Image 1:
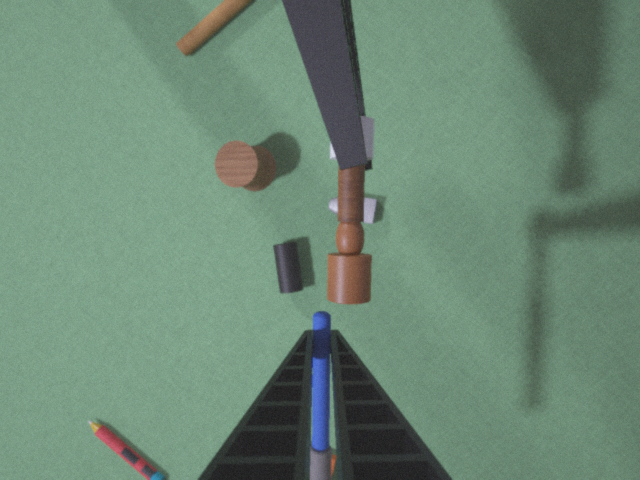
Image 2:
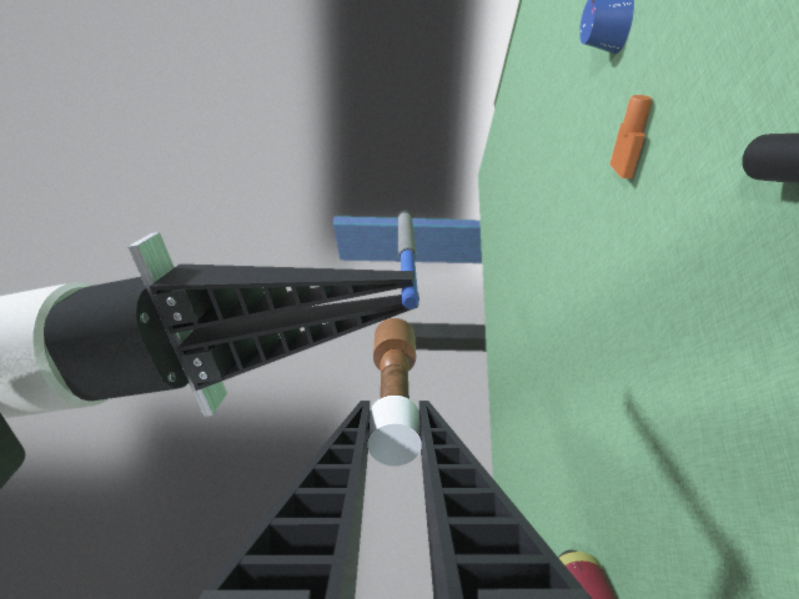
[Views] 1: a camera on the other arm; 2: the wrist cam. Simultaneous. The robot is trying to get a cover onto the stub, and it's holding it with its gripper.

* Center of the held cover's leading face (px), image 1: (348, 299)
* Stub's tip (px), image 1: (322, 312)
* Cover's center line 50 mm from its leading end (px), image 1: (351, 179)
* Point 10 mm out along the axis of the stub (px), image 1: (322, 290)
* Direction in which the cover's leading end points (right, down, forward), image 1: [-0.02, 1.00, 0.07]
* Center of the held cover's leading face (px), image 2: (394, 335)
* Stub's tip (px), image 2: (410, 302)
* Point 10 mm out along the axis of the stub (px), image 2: (411, 312)
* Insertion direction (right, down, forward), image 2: [-0.01, -0.42, 0.91]
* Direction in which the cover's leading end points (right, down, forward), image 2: [-0.01, -0.43, 0.90]
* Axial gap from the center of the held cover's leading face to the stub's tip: 7.9 mm
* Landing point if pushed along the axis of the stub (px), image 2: (394, 327)
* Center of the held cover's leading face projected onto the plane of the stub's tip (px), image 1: (348, 318)
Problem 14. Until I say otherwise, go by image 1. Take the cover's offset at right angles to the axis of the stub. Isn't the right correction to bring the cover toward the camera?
No
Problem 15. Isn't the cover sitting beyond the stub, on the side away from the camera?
No
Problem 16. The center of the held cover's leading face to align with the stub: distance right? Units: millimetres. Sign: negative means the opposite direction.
-11.5
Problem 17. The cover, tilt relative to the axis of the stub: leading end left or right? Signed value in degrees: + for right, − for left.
0
